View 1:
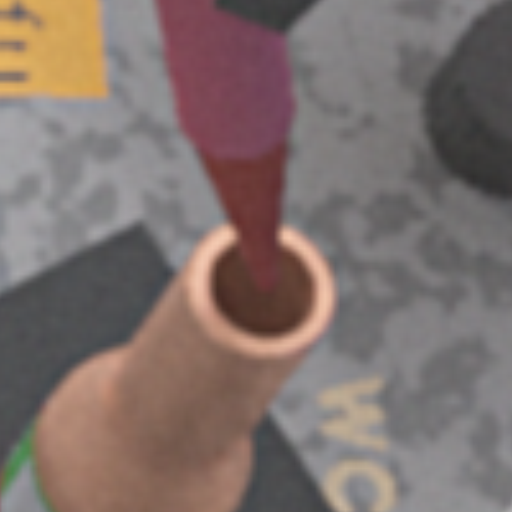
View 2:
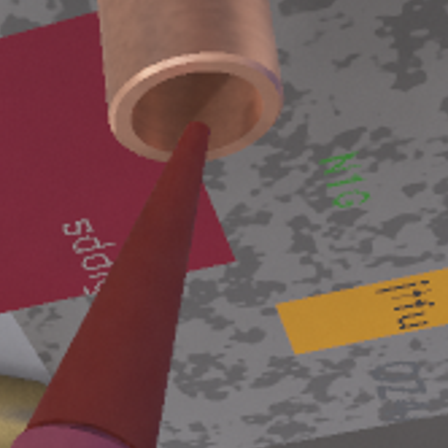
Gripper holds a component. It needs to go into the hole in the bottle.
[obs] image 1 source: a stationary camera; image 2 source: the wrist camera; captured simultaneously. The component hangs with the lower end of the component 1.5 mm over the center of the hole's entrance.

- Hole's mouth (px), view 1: [262, 287]
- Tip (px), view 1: [266, 282]
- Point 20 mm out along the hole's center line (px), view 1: [321, 206]
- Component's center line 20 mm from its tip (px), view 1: [247, 175]
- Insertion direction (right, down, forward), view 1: [-0.05, 0.43, 0.90]
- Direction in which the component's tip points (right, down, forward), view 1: [0.27, 0.54, 0.80]
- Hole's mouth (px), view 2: [196, 113]
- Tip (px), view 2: [198, 129]
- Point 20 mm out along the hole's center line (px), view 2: [223, 327]
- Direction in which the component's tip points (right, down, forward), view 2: [0.36, -0.81, 0.47]
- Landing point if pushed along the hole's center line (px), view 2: [196, 114]
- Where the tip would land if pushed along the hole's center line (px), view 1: [262, 288]
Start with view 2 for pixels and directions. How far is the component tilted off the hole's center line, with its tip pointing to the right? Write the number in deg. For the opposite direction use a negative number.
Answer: 20
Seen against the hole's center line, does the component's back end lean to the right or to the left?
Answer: Left
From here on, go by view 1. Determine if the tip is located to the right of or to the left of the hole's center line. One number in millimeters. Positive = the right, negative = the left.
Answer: 0.0
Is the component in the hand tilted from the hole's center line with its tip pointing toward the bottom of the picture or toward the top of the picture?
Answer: Down
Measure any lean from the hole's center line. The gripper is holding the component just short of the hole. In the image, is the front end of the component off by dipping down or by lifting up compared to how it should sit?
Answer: down
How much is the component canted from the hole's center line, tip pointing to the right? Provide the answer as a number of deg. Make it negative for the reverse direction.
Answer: 19
